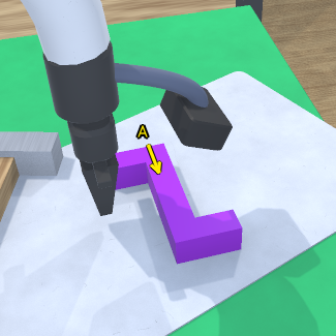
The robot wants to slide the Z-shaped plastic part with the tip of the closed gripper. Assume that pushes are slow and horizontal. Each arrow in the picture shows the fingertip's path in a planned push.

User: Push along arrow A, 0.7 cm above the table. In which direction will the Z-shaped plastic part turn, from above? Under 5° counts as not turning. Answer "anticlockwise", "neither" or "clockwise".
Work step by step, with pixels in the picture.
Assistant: The push goes from (148, 145) to (158, 171).
In the picture, it goes mostly down.
The center of mass is at (169, 199). Projected to the push's height, it's at (170, 204).
The push's line passes through the center of mass.
Pushing down, through the center of mass, slides it with almost no turn.
Answer: neither
